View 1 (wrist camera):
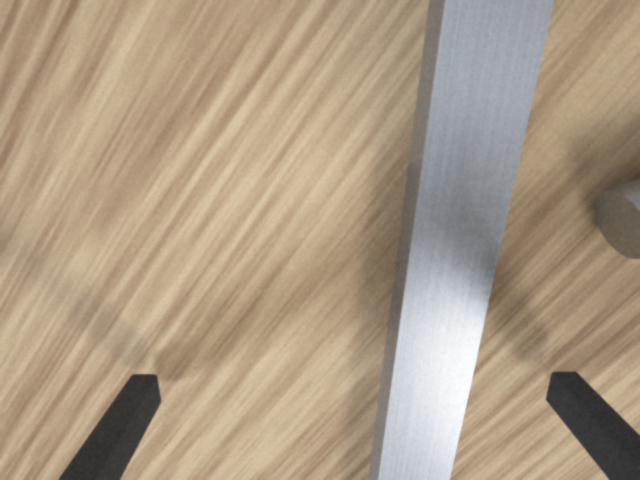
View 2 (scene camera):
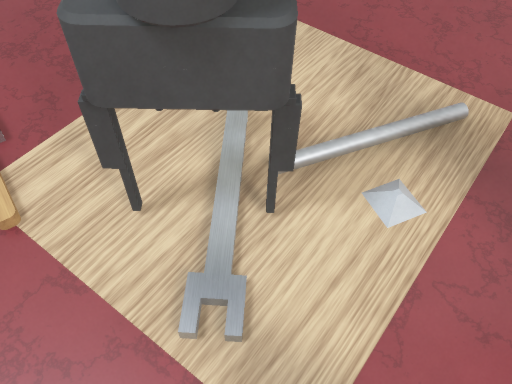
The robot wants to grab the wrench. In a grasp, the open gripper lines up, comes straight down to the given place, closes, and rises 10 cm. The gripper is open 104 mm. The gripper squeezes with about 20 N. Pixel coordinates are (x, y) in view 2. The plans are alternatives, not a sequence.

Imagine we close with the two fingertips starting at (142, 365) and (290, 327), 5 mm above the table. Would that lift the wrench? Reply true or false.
false

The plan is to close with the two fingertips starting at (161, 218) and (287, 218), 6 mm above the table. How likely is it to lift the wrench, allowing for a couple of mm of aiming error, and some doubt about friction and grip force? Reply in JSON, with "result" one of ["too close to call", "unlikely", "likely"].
{"result": "likely"}

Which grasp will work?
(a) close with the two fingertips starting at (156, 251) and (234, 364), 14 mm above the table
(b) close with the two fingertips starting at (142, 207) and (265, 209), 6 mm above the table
(b)

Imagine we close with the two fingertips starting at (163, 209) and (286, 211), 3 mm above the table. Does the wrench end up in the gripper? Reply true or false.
true

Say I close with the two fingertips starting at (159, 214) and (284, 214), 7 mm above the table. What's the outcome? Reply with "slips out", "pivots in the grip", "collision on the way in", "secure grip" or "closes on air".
secure grip

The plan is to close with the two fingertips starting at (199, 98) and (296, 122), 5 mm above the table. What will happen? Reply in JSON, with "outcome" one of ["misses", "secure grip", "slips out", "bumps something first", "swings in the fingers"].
{"outcome": "swings in the fingers"}

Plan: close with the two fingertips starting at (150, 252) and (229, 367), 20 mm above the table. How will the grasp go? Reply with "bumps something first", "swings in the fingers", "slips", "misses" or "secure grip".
misses

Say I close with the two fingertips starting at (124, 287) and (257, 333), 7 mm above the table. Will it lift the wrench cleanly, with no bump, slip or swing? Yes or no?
No
